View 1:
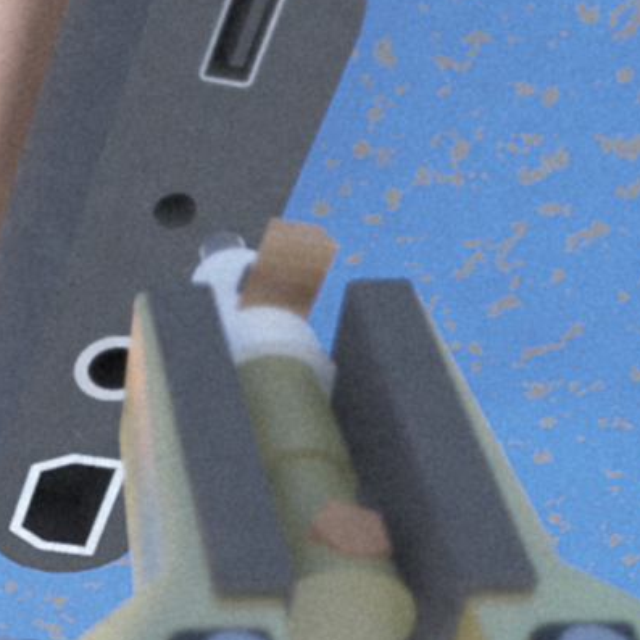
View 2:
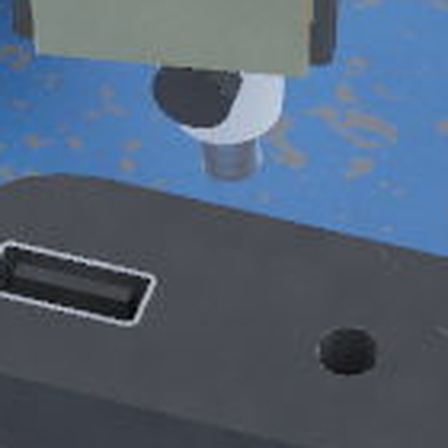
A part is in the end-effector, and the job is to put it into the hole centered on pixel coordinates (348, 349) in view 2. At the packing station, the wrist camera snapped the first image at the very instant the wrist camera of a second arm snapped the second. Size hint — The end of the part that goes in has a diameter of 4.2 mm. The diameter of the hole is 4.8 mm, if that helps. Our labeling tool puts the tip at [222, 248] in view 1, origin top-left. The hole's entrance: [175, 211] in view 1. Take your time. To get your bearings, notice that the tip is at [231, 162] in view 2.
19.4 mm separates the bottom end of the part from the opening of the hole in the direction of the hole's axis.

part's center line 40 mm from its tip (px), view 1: [310, 535]
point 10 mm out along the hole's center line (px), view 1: [189, 265]
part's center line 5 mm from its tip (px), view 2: [227, 112]
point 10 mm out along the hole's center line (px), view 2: [352, 264]
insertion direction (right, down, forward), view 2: [-0.06, 0.66, 0.75]
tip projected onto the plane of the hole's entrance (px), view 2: [233, 335]
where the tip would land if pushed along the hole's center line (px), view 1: [190, 141]
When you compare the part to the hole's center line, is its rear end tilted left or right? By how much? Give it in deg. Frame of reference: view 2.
left, 2°
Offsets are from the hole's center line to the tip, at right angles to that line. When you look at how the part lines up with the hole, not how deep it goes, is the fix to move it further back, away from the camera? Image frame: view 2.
No
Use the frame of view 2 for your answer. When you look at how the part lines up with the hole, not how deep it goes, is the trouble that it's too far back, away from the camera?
Yes
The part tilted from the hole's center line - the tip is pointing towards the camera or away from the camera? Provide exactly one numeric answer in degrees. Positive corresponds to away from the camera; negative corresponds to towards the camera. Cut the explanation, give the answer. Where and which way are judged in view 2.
0
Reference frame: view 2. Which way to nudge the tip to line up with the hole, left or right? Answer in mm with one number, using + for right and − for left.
9.0
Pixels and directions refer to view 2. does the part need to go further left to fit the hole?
no
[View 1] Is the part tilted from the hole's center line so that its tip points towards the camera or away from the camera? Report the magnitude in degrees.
away, 2°
